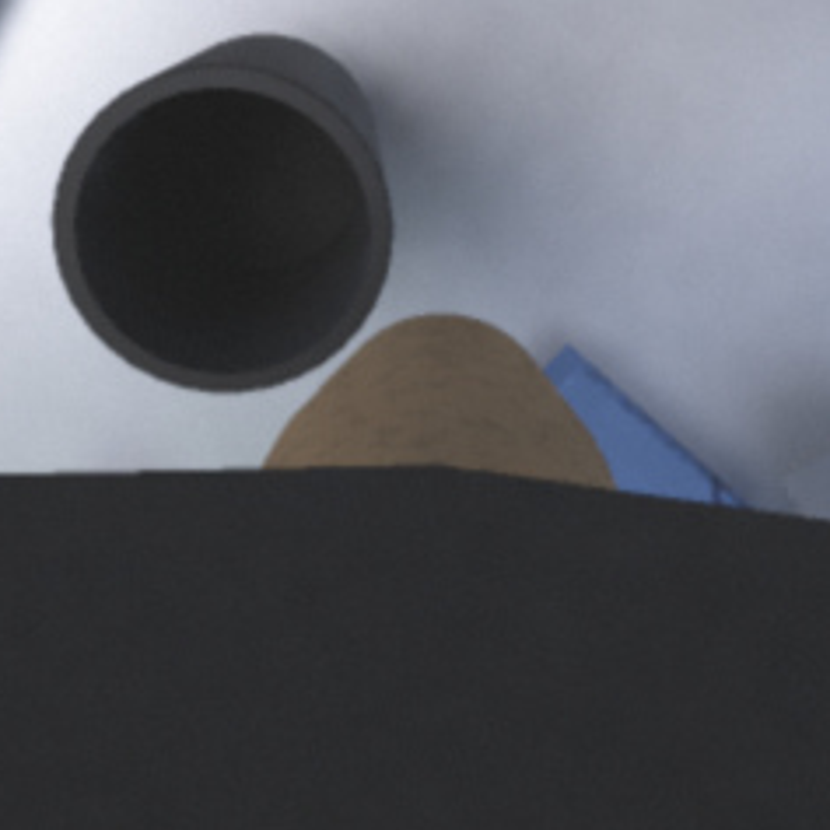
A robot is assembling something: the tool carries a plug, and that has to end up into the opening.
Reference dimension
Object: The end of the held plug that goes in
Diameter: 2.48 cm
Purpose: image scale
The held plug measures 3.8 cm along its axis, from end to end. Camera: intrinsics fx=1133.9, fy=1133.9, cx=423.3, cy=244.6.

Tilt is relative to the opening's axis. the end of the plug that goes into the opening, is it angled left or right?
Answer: right

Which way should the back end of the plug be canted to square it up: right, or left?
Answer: It should be canted right.

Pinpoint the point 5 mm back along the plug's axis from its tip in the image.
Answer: (440, 442)

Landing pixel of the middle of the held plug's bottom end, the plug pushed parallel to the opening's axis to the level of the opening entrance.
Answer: (435, 389)

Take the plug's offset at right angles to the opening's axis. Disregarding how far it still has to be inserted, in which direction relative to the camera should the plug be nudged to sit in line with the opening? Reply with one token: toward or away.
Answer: toward

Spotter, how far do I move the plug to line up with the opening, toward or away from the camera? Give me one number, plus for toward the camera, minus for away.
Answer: +13.6 mm

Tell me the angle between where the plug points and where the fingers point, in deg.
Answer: 0

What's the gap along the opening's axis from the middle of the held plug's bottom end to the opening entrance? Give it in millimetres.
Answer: Hard to tell from nearly end-on: probably 0 to 10 mm. A side view would settle it.

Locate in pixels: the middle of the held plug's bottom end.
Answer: (442, 419)

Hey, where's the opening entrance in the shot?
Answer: (223, 234)

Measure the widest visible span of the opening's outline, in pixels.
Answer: 297

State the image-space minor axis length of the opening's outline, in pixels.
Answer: 284

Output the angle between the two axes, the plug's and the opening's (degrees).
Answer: 6
